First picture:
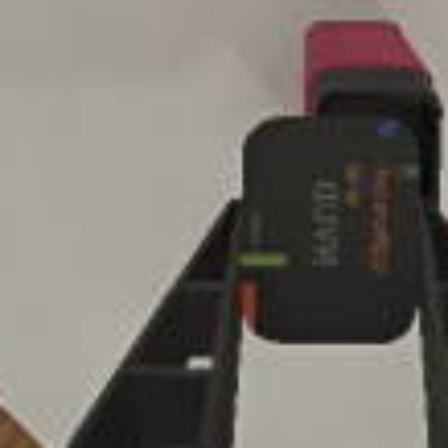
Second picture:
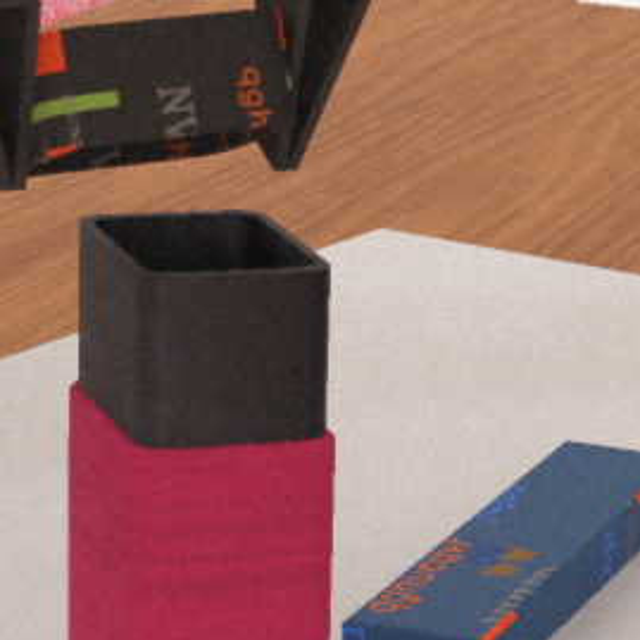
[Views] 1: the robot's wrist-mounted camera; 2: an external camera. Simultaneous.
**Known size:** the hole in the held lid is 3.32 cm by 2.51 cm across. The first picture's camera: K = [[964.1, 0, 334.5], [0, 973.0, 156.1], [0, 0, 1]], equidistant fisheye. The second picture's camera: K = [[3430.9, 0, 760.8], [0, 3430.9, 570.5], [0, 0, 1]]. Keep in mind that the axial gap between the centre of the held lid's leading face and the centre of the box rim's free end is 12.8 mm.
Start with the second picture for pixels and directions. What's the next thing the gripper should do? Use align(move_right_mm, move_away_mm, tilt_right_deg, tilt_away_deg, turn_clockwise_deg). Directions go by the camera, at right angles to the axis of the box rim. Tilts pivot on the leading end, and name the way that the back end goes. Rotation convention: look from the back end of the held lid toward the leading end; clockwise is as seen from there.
align(7.1, 8.4, 10, -16, 0)
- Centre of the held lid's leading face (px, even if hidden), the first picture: [333, 228]
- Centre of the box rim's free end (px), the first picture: [378, 174]
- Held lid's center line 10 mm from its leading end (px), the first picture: [330, 230]
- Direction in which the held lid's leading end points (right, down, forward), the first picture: [0.04, 0.04, 1.00]
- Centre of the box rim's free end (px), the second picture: [202, 242]
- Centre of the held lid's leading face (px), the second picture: [144, 152]
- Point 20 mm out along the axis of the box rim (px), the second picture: [205, 80]
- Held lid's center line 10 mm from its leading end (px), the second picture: [131, 68]
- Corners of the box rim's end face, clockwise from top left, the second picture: [72, 215], [257, 208], [339, 269], [142, 278]
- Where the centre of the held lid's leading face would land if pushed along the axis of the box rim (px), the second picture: [143, 257]
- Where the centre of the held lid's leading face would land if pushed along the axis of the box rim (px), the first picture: [330, 204]
